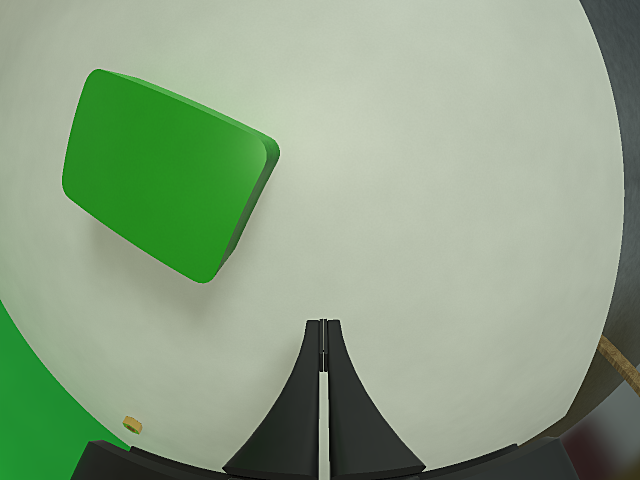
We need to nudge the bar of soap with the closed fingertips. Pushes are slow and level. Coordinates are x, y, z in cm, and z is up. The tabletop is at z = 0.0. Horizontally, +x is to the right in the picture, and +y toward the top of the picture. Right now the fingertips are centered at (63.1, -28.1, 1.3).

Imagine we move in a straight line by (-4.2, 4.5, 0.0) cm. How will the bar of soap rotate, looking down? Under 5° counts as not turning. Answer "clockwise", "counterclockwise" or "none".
none
